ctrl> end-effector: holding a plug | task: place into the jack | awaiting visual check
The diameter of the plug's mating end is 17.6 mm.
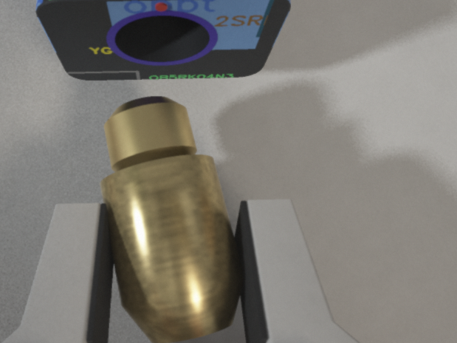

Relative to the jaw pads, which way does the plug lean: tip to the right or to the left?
left
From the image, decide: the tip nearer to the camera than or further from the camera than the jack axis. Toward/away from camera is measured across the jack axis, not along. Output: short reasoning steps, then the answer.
Tip at (143, 108), jack at (162, 41)
Gap along the axis ≈ 9.7 mm
Pushed straight in, it lands at (143, 66)
Its miss has a component of 25.0 px further from the camera
Scale that way ≈ 2.27 px/mm
Offset = 25.0 / 2.27 = 11.0 mm
Answer: further
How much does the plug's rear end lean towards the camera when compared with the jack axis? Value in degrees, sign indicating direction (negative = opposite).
0
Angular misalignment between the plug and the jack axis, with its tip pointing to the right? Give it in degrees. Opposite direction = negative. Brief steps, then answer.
Tip at (143, 108)
30 mm back along its center line: (175, 255)
If it were straight, that would be at (143, 259)
The difference has a component of 31.7 px to the right
At about 5.34 px/mm, that's 31.7 / 5.34 = 5.9 mm
Its rear end leans asin(5.9 / 30) = 11° that way, so its tip points to the left
Answer: -11
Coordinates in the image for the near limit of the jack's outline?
(163, 15)
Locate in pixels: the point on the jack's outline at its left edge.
(114, 41)
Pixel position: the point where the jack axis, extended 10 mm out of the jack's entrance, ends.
(163, 89)
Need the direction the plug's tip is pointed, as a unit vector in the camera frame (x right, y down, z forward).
[-0.21, -0.93, 0.31]
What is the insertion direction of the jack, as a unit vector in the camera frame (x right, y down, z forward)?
[-0.02, -0.94, 0.33]
